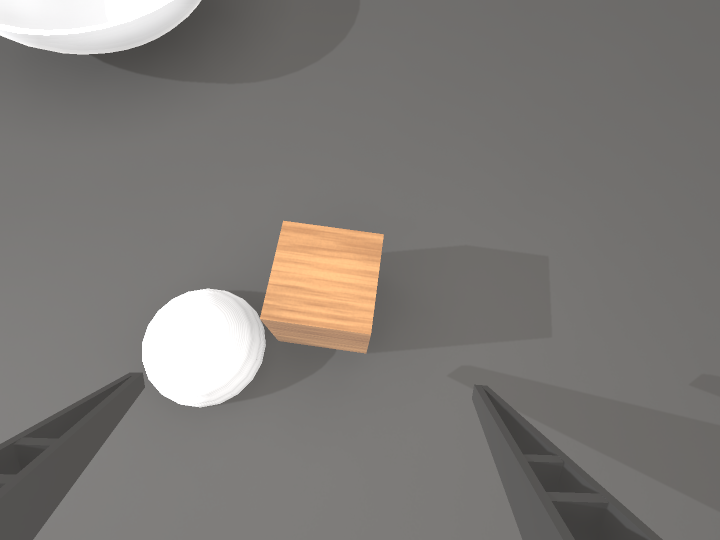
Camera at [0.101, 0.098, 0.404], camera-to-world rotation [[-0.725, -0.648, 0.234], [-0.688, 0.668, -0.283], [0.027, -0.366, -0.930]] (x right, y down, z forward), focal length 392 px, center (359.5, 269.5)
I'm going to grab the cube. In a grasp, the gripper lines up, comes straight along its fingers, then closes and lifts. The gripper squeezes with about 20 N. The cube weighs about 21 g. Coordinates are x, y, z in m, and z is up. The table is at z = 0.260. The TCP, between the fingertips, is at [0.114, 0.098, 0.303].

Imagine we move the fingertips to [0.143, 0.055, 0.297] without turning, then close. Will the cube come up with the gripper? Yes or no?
No

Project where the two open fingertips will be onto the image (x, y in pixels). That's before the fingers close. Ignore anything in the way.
[214, 211] and [477, 222]
